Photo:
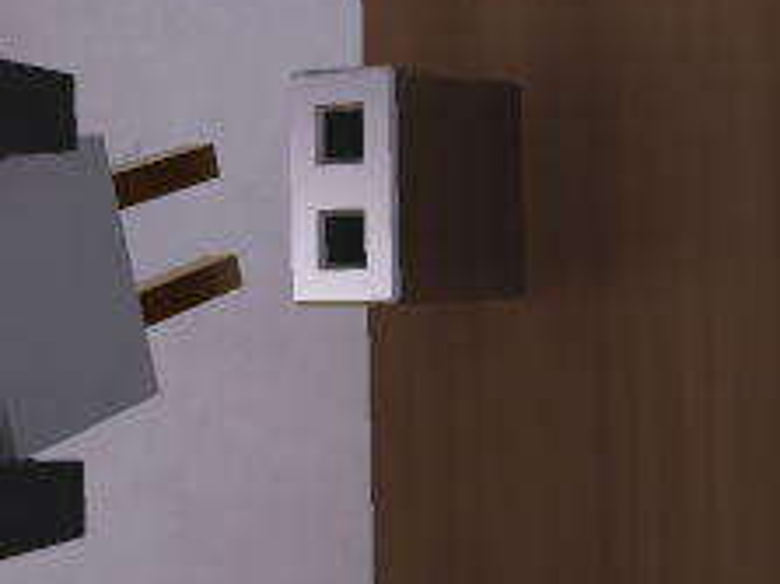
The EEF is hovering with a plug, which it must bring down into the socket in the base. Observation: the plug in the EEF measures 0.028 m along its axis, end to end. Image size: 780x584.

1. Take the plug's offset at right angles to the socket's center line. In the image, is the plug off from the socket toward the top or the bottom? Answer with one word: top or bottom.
bottom

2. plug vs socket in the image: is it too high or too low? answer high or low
low

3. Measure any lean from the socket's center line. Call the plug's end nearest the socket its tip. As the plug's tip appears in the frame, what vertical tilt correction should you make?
Tip tilted down

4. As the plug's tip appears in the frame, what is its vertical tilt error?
Tip tilted up

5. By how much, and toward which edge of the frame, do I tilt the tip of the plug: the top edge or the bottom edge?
14° toward the bottom edge

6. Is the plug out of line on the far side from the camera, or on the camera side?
On the far side from the camera, 1.7 mm.

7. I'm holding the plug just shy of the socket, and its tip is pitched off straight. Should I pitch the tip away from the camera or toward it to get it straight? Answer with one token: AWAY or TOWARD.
TOWARD

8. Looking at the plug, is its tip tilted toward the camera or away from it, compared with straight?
away

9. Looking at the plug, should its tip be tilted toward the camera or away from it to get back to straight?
toward
